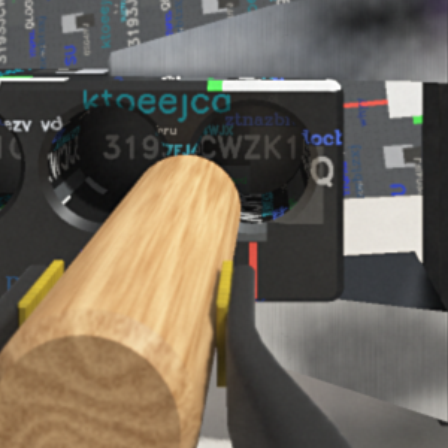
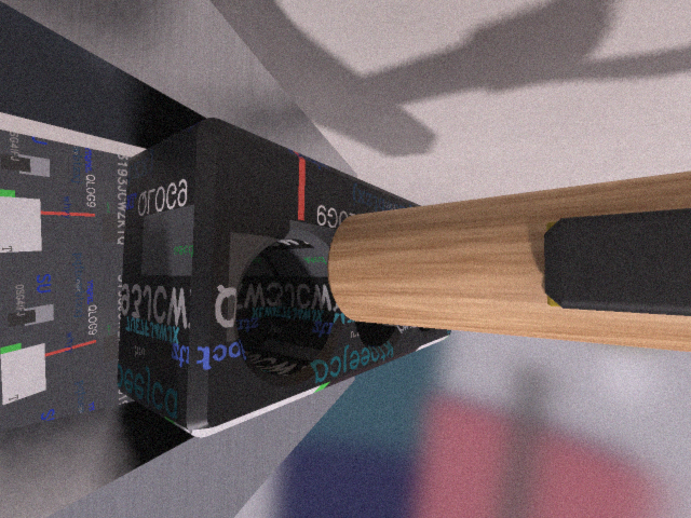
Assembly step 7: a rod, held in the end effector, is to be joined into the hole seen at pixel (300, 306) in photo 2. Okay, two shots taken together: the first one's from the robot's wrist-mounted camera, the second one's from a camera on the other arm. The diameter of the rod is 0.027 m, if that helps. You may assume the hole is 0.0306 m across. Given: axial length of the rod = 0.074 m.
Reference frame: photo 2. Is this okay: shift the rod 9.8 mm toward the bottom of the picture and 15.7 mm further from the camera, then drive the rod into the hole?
No. That move goes the wrong way. Move the rod 9.8 mm toward the bottom of the picture and 15.7 mm nearer to the camera. Then push it straight in.
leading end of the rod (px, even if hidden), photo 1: x=187, y=206
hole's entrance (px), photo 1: x=252, y=166
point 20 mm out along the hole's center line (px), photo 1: x=250, y=191
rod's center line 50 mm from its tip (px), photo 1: x=135, y=319
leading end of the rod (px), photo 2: x=354, y=267
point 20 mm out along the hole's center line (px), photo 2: x=376, y=313
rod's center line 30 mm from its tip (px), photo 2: x=476, y=265
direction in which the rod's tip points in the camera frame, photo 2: [-0.82, 0.03, 0.57]
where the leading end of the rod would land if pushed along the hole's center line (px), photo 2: x=344, y=267
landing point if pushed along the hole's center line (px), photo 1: x=188, y=202

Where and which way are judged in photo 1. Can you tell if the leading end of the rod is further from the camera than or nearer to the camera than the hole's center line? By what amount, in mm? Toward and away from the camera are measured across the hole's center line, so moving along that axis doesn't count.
further, 12.5 mm
